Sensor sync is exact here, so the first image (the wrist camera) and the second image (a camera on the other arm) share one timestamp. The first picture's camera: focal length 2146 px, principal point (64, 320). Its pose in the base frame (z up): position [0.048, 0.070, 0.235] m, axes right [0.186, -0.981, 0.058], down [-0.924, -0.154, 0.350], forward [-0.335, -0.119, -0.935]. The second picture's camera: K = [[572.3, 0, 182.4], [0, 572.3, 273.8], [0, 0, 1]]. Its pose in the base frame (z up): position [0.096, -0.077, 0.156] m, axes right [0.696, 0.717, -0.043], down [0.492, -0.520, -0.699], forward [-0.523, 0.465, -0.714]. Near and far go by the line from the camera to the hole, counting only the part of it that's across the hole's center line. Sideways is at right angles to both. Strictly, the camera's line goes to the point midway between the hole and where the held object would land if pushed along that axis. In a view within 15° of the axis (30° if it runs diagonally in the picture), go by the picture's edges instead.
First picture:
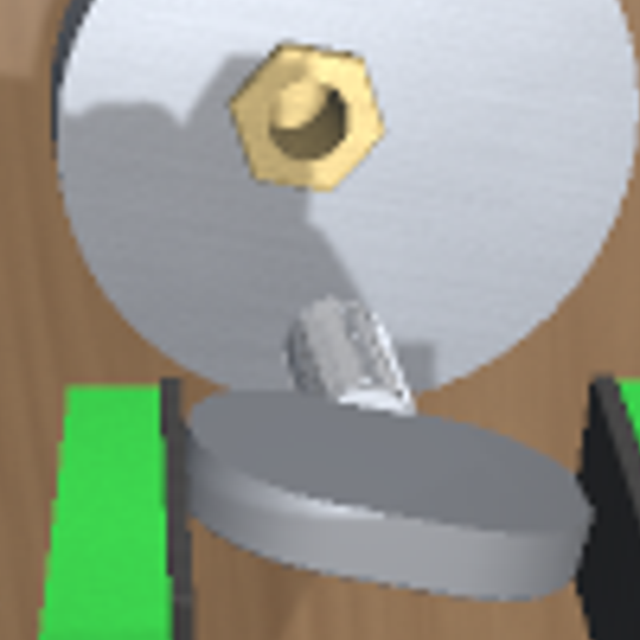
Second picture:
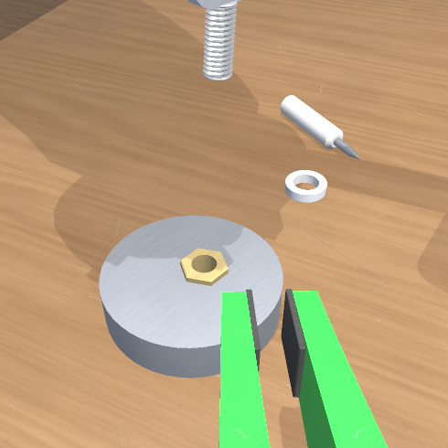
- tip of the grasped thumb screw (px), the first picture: (334, 344)
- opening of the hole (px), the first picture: (308, 121)
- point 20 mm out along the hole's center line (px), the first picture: (343, 175)
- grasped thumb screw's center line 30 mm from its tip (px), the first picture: (386, 505)
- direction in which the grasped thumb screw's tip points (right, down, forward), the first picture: [0.01, -0.33, 0.94]
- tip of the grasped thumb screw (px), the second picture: (217, 75)
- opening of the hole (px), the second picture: (204, 263)
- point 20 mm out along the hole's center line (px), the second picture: (203, 218)
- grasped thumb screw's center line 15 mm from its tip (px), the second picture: (220, 17)
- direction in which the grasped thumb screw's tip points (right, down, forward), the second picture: [-0.01, 0.73, 0.68]
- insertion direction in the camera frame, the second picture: [0.04, 0.70, 0.71]
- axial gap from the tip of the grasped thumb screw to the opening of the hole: 64 mm
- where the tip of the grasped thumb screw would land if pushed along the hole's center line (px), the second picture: (217, 248)
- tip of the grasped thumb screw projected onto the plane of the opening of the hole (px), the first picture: (226, 123)
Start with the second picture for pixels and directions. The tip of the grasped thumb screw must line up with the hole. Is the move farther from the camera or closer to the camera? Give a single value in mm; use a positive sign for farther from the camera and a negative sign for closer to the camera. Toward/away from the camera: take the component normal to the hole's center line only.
-7
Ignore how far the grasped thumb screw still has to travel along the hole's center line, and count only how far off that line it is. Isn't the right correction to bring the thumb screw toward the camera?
Yes
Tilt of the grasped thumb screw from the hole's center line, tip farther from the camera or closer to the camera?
closer
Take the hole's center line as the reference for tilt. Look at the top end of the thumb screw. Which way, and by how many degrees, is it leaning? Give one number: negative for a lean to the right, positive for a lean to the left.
-3°
